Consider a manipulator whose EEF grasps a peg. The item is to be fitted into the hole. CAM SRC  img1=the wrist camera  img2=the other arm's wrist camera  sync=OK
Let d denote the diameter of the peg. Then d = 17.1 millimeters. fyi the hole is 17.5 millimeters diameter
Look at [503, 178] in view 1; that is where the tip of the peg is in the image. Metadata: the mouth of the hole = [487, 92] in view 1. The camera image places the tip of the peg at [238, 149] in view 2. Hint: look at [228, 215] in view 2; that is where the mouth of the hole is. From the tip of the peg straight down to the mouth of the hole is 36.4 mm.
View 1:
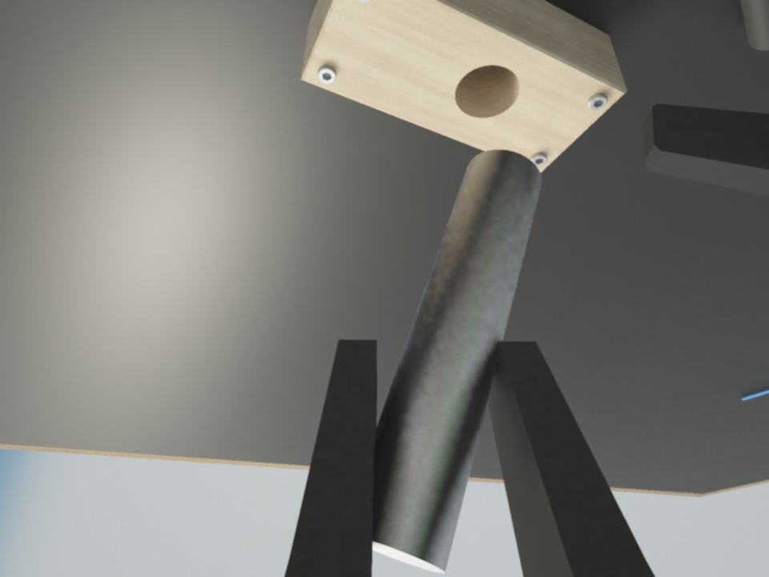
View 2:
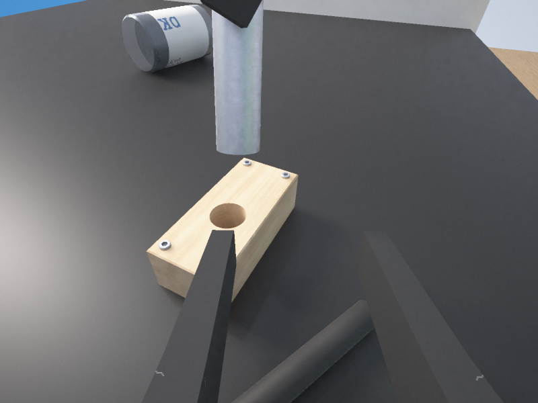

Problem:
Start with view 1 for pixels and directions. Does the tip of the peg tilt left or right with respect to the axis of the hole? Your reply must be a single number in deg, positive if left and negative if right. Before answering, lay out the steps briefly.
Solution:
Tip at [503, 178]
50 mm back along its center line: [444, 374]
If it were straight, that would be at [532, 388]
The difference has a component of 83.9 px left
At about 5.6 px/mm, that's 83.9 / 5.6 = 15.0 mm
Its tail end leans asin(15.0 / 50) = 17° that way, so its tip points right
Answer: -17
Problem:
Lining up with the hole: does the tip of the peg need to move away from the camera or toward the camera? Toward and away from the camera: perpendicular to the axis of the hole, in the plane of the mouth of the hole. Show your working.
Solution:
View 1: tip at [503, 178], hole at [487, 92]
View 2: tip at [238, 149], hole at [228, 215]
Let g be the gap along the axis, d the offset away from view 1's camera, and s the offset to the right in view 1
s ≈ 1.2 mm
In view 1 it looks 18.8 mm out along the axis: 0.64 g + 0.77 d = 18.8
In view 2 it looks 6.1 mm across the axis (right is positive): -1.0 d + 0.1 s = 6.1
Solving: g = 36.6 mm, d = -6.0 mm
Answer: away
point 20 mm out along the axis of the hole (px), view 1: [493, 146]
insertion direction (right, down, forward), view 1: [0.01, -0.86, 0.51]
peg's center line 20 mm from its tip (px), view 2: [238, 95]
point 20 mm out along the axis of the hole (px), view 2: [225, 182]
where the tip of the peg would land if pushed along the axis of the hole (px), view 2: [241, 215]
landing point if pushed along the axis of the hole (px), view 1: [489, 73]
